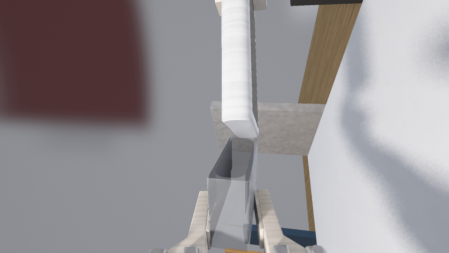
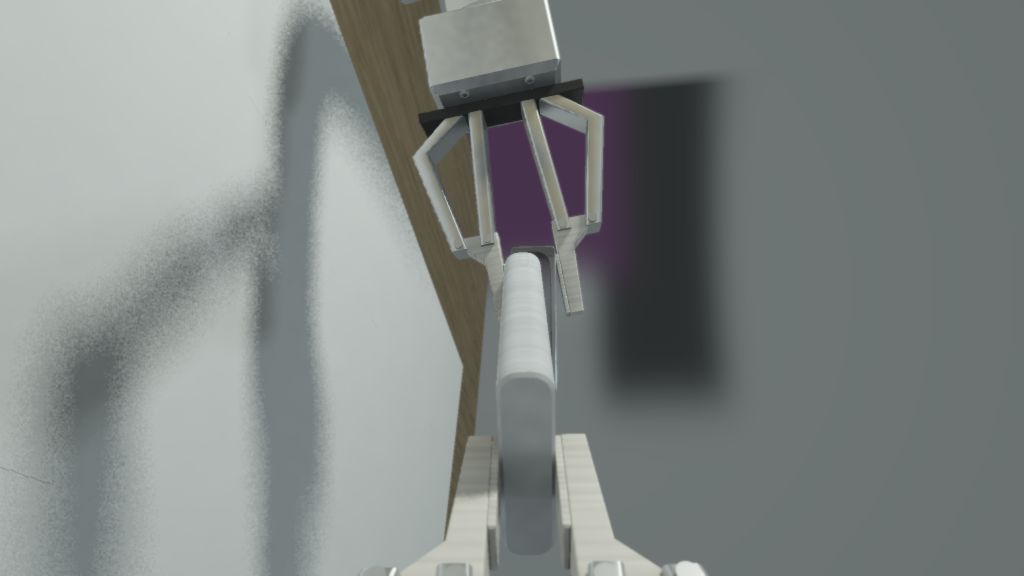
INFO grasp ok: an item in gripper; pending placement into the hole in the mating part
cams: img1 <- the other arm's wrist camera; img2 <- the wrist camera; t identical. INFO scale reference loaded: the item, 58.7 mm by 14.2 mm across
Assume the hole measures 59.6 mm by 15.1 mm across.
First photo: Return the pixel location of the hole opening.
(237, 152)
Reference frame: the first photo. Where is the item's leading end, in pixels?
(243, 130)
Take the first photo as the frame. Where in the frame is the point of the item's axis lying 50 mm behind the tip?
(241, 49)
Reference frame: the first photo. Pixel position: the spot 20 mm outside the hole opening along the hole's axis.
(237, 118)
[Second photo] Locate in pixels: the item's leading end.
(523, 319)
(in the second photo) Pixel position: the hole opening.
(533, 318)
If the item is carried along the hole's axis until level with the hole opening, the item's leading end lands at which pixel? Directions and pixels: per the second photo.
(526, 319)
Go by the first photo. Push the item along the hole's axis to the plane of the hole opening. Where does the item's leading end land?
(243, 152)
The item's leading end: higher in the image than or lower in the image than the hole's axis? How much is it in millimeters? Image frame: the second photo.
0 mm
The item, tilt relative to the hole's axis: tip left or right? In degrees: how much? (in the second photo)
left, 4°
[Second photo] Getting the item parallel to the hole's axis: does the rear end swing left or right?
left
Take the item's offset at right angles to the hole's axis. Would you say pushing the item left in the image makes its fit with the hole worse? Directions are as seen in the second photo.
Yes
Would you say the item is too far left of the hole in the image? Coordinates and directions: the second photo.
Yes
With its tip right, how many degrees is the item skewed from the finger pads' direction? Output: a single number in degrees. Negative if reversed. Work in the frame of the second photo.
0
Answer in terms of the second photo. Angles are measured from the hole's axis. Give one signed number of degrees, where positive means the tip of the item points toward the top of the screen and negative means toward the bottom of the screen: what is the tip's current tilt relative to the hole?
26
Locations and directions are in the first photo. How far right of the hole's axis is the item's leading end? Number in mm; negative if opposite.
3
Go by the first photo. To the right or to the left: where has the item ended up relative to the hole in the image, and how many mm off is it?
To the right, 3 mm
